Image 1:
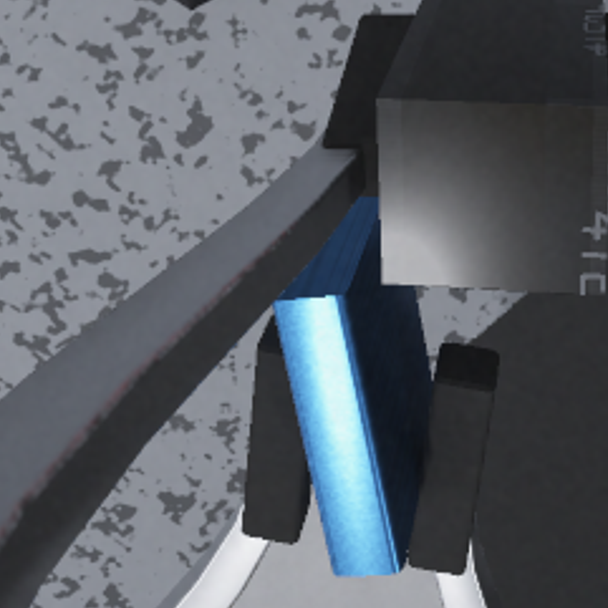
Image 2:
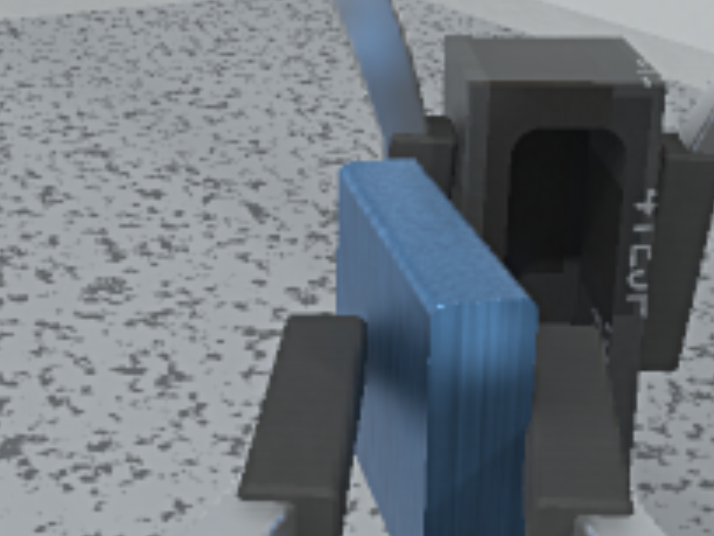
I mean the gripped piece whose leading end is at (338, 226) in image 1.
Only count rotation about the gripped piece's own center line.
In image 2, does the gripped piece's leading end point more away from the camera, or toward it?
Away
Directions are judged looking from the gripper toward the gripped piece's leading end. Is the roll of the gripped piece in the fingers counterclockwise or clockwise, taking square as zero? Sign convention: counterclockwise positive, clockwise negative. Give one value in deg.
0
